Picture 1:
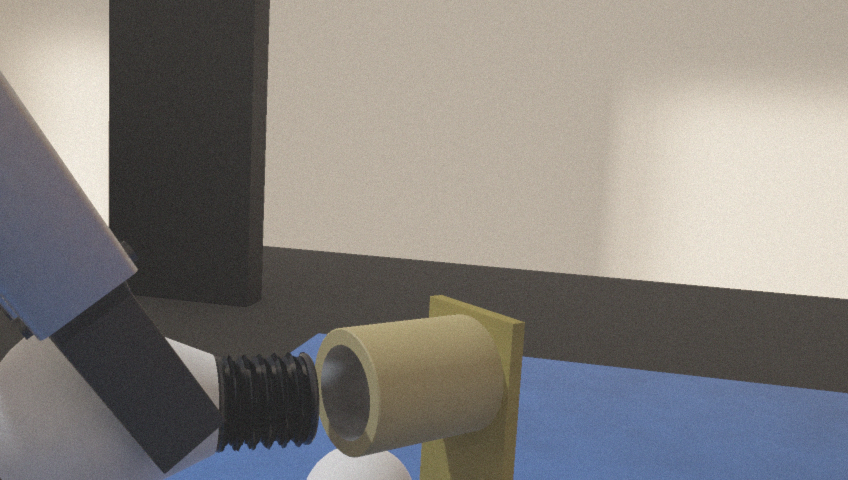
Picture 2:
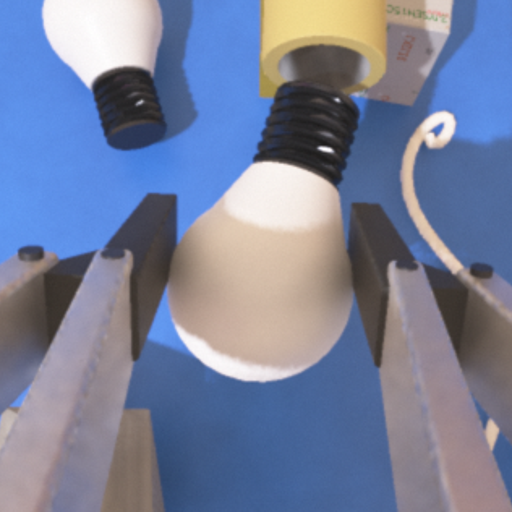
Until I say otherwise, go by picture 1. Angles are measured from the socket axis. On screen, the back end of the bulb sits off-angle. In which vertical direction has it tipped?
Up

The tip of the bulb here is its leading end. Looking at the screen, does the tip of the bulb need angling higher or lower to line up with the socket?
Higher

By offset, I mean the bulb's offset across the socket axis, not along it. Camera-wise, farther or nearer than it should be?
Farther

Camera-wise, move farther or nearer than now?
Nearer

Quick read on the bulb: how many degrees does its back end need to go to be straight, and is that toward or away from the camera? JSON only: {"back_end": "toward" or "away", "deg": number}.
{"back_end": "toward", "deg": 13}
